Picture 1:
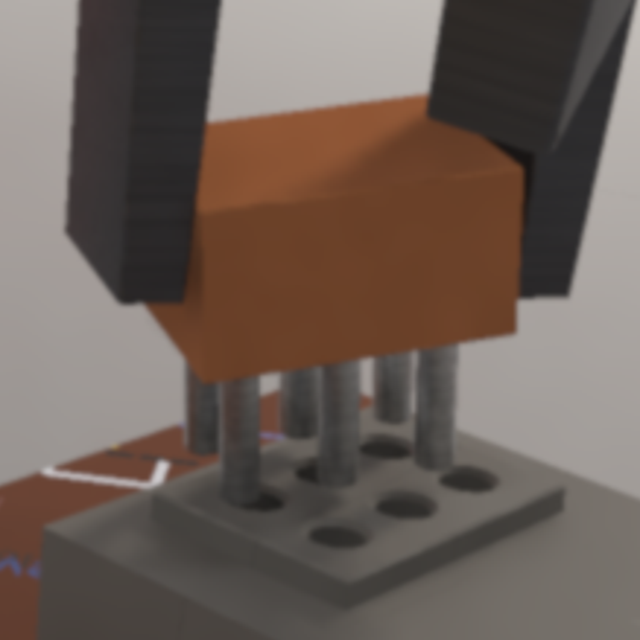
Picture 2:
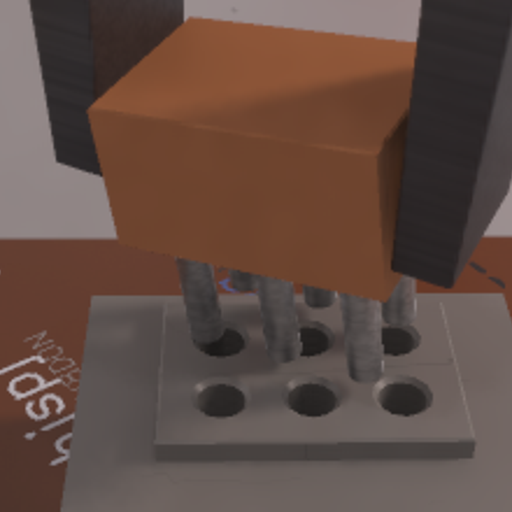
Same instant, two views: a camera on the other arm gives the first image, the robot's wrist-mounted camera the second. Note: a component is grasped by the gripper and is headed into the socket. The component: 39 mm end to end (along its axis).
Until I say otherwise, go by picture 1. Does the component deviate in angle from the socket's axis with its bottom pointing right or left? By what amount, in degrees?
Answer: Right, 4°
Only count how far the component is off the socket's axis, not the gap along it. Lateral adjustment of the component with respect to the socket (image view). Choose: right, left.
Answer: Right
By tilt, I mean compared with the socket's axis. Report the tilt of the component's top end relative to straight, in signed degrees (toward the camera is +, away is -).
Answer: +7°
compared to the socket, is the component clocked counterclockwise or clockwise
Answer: clockwise
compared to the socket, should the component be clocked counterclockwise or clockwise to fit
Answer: counterclockwise
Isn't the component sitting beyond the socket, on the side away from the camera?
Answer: Yes
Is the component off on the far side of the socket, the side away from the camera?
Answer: Yes
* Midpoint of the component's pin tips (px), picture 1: [318, 453]
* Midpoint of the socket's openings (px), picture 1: [362, 487]
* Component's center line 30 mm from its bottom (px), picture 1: [320, 220]
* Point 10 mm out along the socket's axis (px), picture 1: [370, 407]
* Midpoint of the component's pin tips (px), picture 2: [302, 324]
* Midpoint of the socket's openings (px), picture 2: [309, 366]
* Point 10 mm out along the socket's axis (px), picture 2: [312, 308]
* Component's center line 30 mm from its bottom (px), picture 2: [279, 139]
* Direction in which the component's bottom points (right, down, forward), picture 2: [0.12, 0.78, 0.61]
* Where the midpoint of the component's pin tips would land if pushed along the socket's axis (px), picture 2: [302, 336]
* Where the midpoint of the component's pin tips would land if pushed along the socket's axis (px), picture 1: [316, 471]
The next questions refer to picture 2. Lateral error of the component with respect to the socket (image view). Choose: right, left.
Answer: Left
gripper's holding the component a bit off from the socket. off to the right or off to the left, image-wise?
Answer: to the left
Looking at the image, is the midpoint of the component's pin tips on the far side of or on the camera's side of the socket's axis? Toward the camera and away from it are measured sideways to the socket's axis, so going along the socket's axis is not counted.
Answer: Far side
